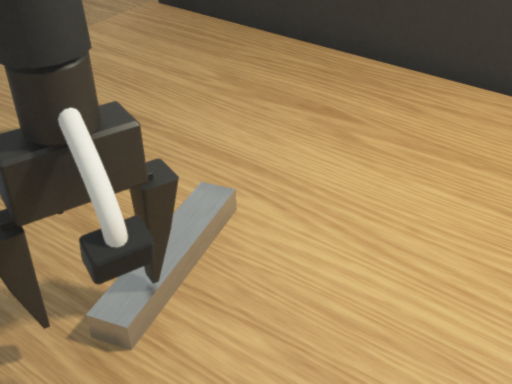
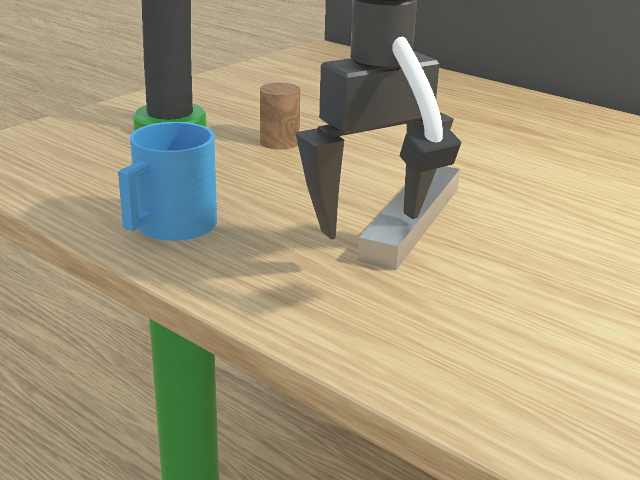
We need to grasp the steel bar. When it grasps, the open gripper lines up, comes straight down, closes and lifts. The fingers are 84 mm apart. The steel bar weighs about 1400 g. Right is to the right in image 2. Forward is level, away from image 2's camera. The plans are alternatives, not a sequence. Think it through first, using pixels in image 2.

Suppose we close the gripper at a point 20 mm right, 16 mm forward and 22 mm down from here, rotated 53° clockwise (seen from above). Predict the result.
Open fingertips: [348, 230] and [433, 248]
Their height above the table: 10 mm
Way in: clear.
The fingers overlap it by 15 mm from their tips.
Width at the pads: 37 mm
Once gripped, the pads press on it head-on.
Weight: about 1400 g
Center of mass: [412, 211], 62 mm horizontally from the middle of where it's gripped
That's more twist than the pads can resist.
Answer: It swings in the fingers, since they grip too far from its center of mass.

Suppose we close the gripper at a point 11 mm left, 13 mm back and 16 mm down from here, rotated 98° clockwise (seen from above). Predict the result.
Open fingertips: [339, 228] and [378, 270]
Their height above the table: 16 mm
Way in: clear.
The fingers overlap it by 9 mm from their tips.
They meet a corner or a slope.
That's too steep for friction to hold.
Answer: It slips out as the fingers close.

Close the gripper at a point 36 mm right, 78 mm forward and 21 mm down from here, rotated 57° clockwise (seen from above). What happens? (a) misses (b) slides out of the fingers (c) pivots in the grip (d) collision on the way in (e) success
Open fingertips: [363, 201] and [441, 219]
Their height above the table: 11 mm
Way in: clear.
The fingers overlap it by 14 mm from their tips.
Width at the pads: 36 mm
Once gripped, the pads press on it head-on.
Weight: about 1400 g
Center of mass: [412, 211], 1 mm horizontally from the middle of where it's gripped
The pads can hold that.
Answer: e
